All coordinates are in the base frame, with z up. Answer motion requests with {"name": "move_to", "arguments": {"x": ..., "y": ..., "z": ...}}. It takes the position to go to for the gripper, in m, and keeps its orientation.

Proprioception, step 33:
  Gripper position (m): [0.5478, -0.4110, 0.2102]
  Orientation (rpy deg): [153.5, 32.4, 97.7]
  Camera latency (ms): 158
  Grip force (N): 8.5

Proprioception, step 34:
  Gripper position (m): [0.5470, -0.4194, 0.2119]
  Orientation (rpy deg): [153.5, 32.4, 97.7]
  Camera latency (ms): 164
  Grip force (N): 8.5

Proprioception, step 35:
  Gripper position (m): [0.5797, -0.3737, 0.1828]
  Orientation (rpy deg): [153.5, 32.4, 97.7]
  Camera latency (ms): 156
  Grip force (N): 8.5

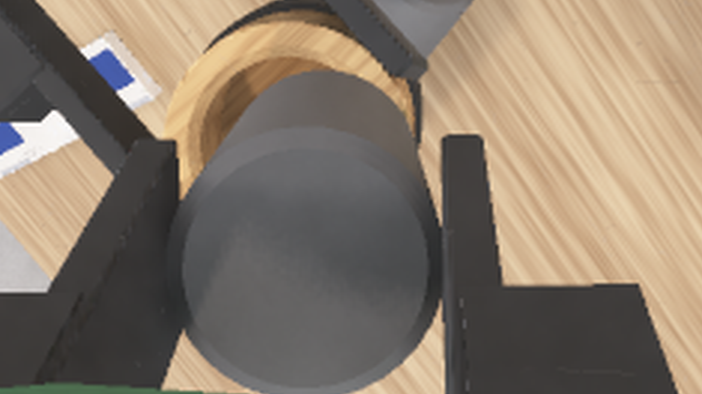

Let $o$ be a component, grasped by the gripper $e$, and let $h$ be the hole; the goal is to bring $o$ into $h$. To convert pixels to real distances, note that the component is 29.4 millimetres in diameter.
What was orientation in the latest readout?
[153.5, 32.4, 97.7]
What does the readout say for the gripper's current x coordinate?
0.5797 m
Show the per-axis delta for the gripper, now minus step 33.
[0.0319, 0.0373, -0.0274]
